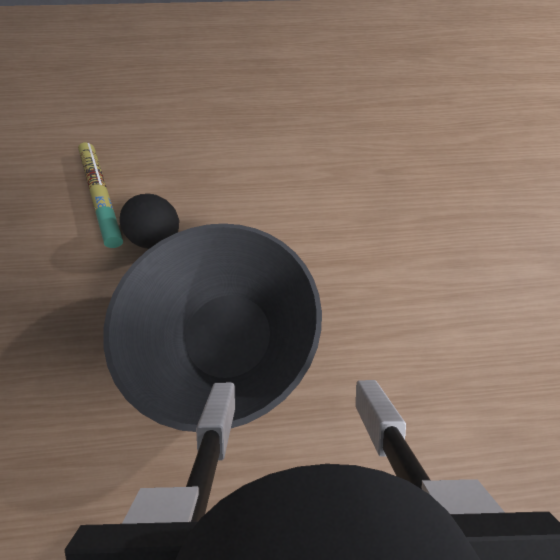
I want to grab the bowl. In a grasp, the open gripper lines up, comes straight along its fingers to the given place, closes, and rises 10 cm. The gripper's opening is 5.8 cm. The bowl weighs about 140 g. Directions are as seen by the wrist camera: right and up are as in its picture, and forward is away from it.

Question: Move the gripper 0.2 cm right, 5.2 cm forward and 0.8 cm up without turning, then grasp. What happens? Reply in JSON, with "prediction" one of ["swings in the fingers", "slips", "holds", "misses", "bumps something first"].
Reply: {"prediction": "swings in the fingers"}
